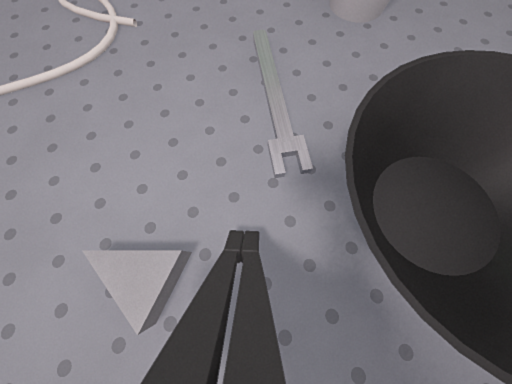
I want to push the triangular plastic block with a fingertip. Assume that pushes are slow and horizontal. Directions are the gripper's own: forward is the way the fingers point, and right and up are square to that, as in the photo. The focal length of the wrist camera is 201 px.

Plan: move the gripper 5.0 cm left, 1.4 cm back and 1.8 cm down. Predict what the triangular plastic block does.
It slides, and turns counterclockwise by about 20° (seen from above).

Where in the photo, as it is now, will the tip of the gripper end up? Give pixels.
(162, 269)

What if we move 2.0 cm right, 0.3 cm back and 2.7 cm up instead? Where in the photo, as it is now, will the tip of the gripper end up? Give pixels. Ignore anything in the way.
(277, 200)

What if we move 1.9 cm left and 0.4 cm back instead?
(214, 238)
